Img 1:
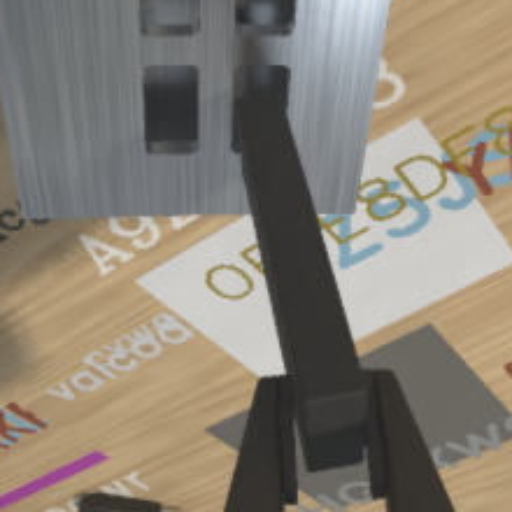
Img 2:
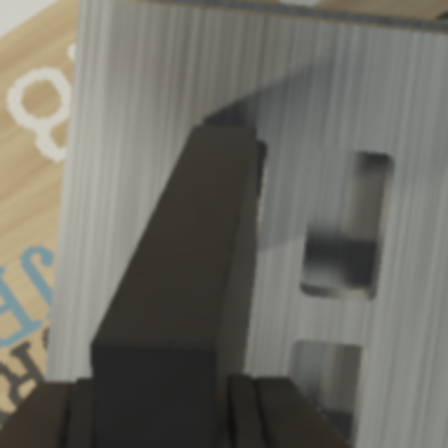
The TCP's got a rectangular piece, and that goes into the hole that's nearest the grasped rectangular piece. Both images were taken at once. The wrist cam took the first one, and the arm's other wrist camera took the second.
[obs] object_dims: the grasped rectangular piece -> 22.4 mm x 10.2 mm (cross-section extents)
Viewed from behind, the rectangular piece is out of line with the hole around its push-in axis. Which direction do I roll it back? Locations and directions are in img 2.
Clockwise

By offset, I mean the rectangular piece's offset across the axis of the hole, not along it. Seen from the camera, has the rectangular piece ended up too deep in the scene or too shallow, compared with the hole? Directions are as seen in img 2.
Too shallow

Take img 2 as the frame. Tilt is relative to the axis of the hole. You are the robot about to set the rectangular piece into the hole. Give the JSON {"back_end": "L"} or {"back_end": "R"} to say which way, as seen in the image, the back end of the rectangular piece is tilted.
{"back_end": "L"}

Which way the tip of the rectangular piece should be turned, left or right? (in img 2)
It should be turned to the left.
